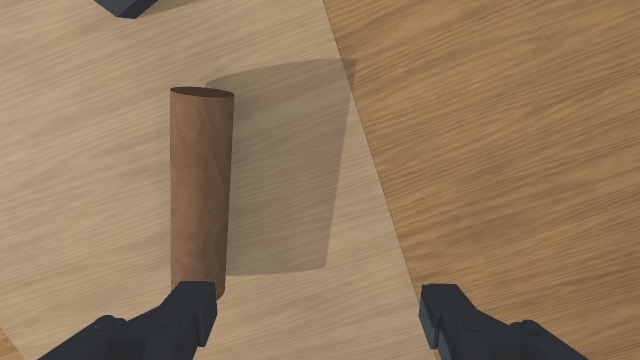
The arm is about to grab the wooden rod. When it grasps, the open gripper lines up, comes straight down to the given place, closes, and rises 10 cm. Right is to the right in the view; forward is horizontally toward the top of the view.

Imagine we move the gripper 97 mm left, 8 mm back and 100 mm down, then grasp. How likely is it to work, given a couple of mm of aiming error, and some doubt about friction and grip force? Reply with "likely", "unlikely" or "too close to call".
unlikely

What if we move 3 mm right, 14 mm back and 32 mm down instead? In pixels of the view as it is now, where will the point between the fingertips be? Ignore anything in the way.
(326, 279)

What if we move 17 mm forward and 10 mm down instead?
(318, 237)
